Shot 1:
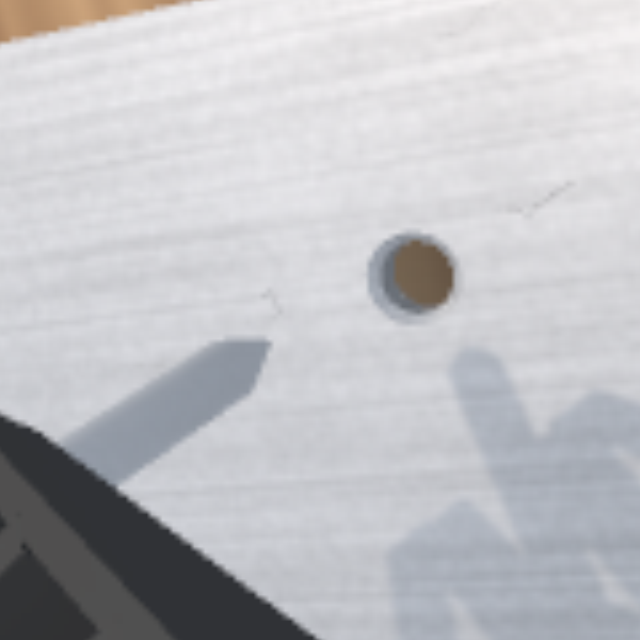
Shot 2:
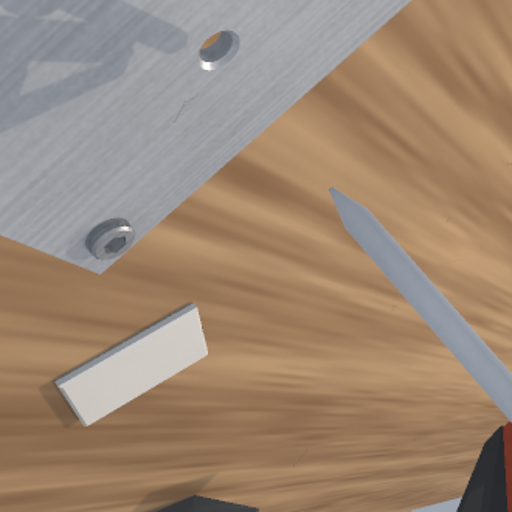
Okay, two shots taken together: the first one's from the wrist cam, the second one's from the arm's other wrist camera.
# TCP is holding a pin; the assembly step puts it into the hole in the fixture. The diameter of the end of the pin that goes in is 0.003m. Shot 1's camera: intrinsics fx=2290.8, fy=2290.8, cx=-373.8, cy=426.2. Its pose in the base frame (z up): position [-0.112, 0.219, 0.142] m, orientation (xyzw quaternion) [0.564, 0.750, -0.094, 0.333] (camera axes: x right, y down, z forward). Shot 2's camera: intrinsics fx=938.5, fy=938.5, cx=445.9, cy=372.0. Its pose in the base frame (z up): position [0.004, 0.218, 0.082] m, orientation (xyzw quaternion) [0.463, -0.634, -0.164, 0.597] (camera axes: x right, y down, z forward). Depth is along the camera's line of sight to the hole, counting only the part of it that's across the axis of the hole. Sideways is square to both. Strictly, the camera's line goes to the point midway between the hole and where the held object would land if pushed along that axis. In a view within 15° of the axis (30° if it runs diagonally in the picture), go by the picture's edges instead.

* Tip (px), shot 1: (266, 344)
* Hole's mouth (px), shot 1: (413, 279)
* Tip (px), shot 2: (330, 188)
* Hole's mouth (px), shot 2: (218, 50)
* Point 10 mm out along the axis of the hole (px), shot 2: (272, 116)
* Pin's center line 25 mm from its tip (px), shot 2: (485, 367)
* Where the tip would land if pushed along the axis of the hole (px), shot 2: (221, 53)
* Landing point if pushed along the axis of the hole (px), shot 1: (411, 268)
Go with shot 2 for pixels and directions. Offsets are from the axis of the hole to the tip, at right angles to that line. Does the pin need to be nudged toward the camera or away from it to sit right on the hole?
Toward it
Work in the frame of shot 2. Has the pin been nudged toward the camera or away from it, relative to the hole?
Away from it
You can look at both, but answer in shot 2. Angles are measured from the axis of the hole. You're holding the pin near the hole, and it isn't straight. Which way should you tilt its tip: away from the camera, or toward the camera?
toward
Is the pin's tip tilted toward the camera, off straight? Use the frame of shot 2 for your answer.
No.
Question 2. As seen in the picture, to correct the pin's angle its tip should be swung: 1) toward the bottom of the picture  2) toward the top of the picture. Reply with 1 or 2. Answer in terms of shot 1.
1
